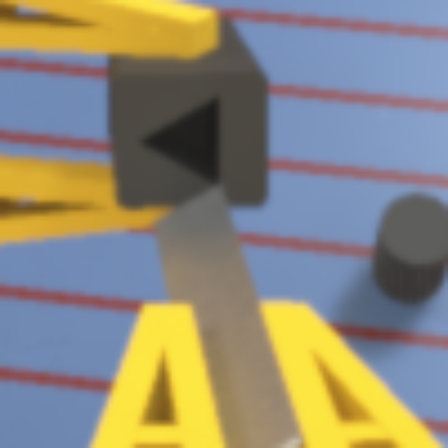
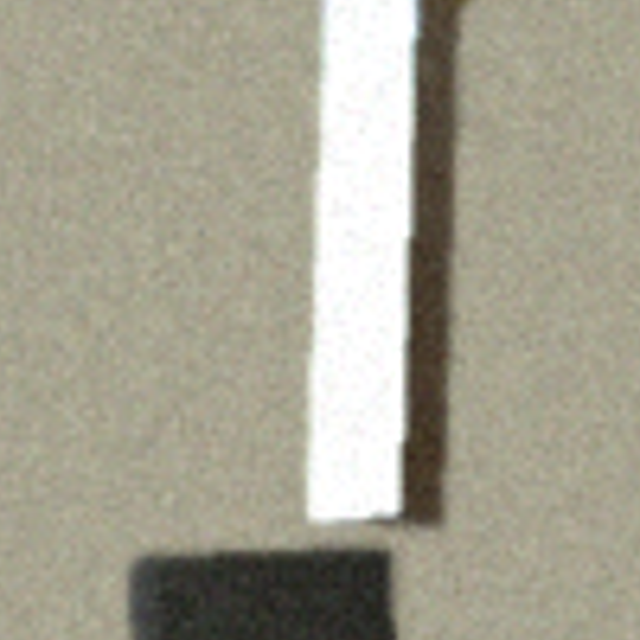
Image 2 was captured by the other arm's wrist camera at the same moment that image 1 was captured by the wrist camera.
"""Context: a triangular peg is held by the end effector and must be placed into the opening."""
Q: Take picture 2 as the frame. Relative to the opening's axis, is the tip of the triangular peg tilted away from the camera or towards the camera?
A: Towards
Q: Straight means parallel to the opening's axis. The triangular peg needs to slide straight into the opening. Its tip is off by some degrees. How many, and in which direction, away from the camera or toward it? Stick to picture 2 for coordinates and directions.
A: 2 degrees, toward the camera.
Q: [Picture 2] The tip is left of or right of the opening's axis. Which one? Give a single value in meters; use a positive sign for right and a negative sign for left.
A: 0.0086
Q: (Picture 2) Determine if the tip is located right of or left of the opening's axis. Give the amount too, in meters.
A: Right, 0.0086 m
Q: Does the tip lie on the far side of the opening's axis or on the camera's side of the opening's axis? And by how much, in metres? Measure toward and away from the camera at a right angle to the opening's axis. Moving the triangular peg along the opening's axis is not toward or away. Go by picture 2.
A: Far side, 0.0016 m
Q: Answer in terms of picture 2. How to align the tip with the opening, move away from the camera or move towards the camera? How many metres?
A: Towards, 0.0016 m
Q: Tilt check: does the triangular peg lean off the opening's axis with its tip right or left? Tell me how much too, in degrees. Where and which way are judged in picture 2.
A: Left, 4 degrees
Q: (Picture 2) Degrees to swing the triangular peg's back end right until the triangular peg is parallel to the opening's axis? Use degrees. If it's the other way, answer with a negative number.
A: -4
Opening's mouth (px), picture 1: (191, 141)
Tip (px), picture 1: (197, 220)
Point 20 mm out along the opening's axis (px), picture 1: (204, 180)
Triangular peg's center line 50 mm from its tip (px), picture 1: (246, 402)
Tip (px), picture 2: (384, 522)
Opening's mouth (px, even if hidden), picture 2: (253, 558)
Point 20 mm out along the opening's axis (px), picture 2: (241, 257)
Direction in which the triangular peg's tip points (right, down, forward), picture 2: [-0.05, 0.99, -0.10]
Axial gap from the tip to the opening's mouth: 0.0021 m
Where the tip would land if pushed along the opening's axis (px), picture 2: (385, 554)
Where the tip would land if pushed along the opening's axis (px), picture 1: (196, 215)
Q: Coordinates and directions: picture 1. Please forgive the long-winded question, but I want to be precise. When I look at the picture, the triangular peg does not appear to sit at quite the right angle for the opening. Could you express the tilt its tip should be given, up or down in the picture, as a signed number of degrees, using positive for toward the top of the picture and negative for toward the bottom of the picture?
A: -5°
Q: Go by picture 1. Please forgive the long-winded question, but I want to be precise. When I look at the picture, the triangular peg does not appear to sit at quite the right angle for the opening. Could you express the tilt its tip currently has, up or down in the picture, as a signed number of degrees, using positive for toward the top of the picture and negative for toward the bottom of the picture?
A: +5°
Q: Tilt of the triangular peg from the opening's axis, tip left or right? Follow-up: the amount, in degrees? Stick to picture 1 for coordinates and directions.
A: Left, 1 degree
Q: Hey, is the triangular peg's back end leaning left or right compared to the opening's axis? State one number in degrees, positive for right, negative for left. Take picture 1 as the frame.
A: 1
